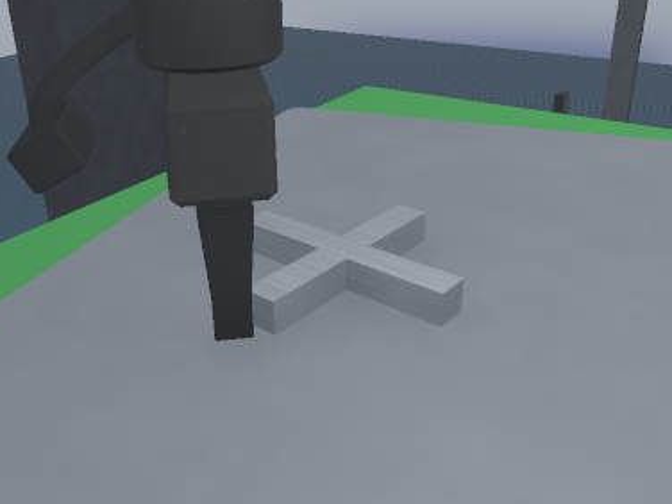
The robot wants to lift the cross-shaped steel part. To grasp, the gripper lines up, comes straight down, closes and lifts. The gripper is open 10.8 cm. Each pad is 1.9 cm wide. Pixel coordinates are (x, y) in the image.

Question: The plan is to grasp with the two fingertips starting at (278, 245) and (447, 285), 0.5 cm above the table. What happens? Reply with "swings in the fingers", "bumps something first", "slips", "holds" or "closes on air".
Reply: bumps something first
